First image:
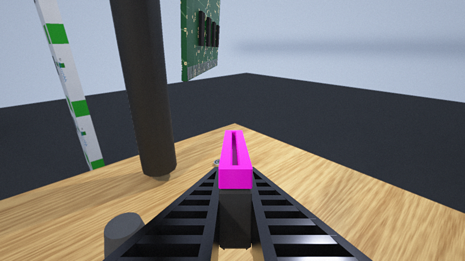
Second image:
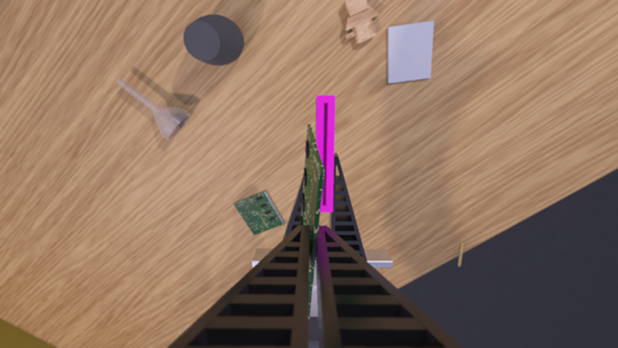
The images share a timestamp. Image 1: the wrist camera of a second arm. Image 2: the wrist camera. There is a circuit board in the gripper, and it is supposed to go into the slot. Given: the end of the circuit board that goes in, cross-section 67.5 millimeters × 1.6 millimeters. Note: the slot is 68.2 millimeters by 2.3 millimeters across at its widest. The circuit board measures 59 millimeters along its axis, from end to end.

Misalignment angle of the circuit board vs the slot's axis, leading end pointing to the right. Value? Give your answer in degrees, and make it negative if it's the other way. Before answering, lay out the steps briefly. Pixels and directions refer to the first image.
Leading end at (205, 70)
20 mm back along its center line: (206, 19)
If it were straight, that would be at (204, 21)
The difference has a component of 3.1 px to the right
At about 2.44 px/mm, that's 3.1 / 2.44 = 1.3 mm
Its back end leans asin(1.3 / 20) = 4° that way, so its leading end points to the left
So: -4

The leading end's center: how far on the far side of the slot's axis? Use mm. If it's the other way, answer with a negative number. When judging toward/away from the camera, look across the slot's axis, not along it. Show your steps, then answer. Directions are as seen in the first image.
Leading end at (205, 70), slot at (234, 142)
Gap along the axis ≈ 34.9 mm
Pushed straight in, it lands at (207, 147)
Its miss has a component of 4.6 px nearer to the camera
Scale that way ≈ 0.49 px/mm
Offset = 4.6 / 0.49 = 9.4 mm
So: -9.4

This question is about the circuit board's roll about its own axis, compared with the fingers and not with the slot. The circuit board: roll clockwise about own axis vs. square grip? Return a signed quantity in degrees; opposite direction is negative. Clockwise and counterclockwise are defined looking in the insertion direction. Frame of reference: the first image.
4

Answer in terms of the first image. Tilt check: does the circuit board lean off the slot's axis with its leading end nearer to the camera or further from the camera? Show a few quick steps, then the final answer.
Leading end at (205, 70)
20 mm back along its center line: (206, 19)
If it were straight, that would be at (204, 21)
The difference has a component of 3.3 px nearer to the camera
At about 0.83 px/mm, that's 3.3 / 0.83 = 4.0 mm
Its back end leans asin(4.0 / 20) = 12° that way, so its leading end points further from the camera
So: Further

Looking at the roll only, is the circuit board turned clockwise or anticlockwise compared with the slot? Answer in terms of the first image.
Clockwise

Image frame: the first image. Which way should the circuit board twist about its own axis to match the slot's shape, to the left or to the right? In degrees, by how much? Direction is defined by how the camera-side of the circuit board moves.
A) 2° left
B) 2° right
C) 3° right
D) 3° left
C
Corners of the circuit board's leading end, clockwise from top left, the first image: (182, 80), (214, 65), (217, 65), (188, 81)
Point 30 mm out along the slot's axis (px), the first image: (234, 83)
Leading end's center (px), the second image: (304, 185)
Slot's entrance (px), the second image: (325, 156)
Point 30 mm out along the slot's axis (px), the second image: (327, 165)
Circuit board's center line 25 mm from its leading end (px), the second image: (307, 208)
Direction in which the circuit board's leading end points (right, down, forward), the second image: [-0.07, -0.41, 0.91]
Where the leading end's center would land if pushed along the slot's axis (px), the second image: (305, 171)

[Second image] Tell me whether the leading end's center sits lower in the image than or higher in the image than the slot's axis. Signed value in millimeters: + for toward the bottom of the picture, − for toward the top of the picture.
10.2

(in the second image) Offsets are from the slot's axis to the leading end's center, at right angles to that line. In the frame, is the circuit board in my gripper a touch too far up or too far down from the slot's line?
down

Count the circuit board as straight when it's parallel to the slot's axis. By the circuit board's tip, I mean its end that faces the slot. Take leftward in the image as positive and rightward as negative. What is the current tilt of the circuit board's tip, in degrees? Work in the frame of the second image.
4°

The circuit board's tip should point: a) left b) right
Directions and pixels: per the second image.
b
